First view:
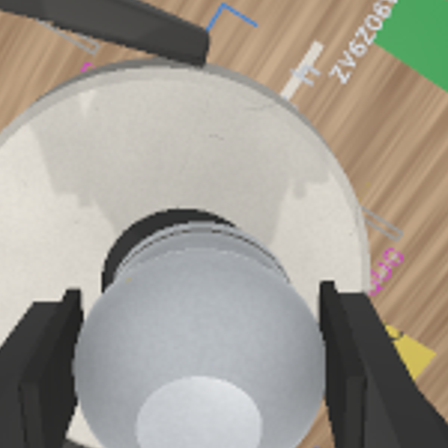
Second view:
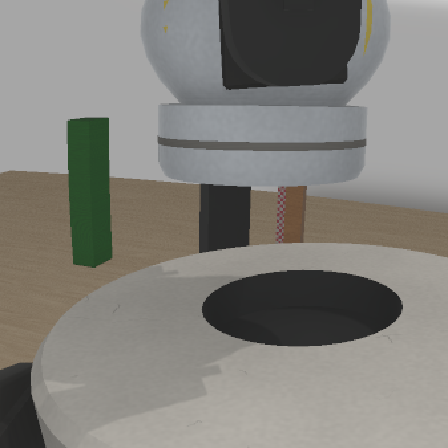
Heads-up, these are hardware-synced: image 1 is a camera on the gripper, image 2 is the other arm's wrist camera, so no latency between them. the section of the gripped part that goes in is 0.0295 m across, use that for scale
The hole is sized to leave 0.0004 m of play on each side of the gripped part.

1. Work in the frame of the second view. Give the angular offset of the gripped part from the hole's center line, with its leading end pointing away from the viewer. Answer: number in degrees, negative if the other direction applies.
-1

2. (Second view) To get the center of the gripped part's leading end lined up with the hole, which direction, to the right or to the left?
right

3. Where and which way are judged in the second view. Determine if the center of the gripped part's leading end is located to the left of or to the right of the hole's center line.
left

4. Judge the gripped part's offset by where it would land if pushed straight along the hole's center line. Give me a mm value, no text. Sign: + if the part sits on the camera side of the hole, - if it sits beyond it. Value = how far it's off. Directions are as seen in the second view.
-2.2

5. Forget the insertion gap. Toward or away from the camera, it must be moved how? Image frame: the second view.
Toward the camera

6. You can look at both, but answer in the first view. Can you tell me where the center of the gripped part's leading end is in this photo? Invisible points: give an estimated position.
(200, 305)

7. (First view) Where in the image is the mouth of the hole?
(183, 287)

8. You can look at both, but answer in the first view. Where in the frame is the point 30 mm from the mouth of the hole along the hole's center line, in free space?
(176, 361)

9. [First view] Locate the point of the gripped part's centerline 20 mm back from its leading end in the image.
(200, 367)

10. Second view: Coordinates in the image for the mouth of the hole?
(302, 302)

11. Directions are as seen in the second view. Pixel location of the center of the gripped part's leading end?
(261, 171)

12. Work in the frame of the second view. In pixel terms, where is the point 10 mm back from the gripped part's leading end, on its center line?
(262, 102)

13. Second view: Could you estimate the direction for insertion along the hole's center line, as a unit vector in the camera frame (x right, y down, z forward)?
[0.00, 0.93, 0.36]

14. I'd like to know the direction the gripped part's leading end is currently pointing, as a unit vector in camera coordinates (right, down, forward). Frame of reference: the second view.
[-0.04, 0.94, 0.34]

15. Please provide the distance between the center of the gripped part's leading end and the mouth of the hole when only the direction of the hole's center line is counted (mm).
19.6

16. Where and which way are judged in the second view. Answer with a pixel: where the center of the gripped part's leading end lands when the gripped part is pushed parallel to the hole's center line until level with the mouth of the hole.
(265, 297)

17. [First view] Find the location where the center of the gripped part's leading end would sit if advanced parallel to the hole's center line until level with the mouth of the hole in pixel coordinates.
(202, 262)

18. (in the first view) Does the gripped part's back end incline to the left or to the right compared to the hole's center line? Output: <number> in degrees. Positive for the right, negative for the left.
1
